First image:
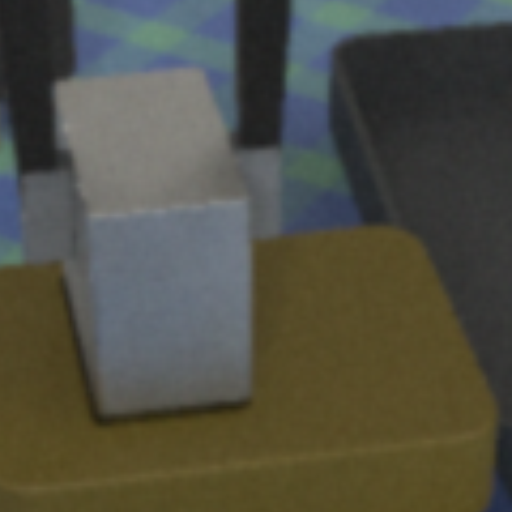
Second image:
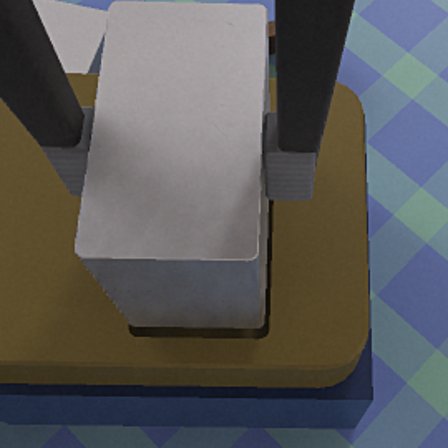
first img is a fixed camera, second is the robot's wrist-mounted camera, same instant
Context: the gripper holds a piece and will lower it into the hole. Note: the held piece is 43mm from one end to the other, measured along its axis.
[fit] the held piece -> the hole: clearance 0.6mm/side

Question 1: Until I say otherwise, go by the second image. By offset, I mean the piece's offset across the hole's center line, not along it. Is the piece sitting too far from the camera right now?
Yes
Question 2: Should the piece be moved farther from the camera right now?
No
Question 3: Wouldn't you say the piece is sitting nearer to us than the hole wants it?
No
